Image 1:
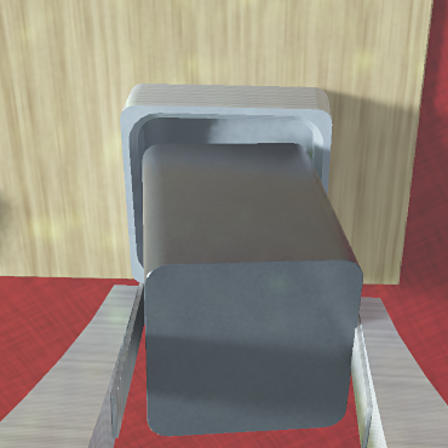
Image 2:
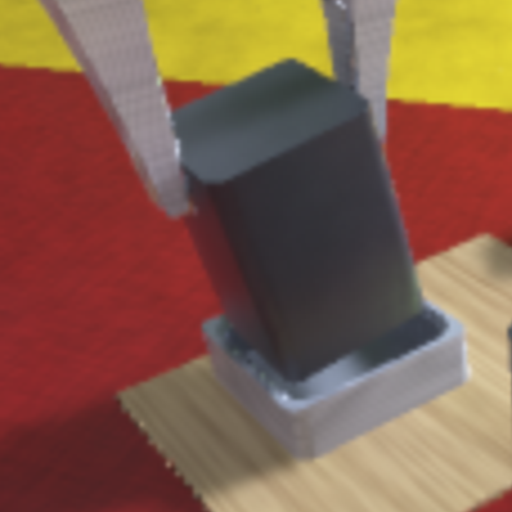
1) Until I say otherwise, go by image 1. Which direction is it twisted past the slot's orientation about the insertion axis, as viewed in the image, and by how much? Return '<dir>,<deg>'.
clockwise,1.9
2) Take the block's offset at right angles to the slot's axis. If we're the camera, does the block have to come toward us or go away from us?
toward us
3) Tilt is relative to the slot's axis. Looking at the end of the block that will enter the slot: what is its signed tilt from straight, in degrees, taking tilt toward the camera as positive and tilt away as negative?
-1.9°
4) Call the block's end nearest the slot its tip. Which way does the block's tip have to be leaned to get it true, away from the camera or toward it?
Toward
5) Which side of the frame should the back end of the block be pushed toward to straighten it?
Left
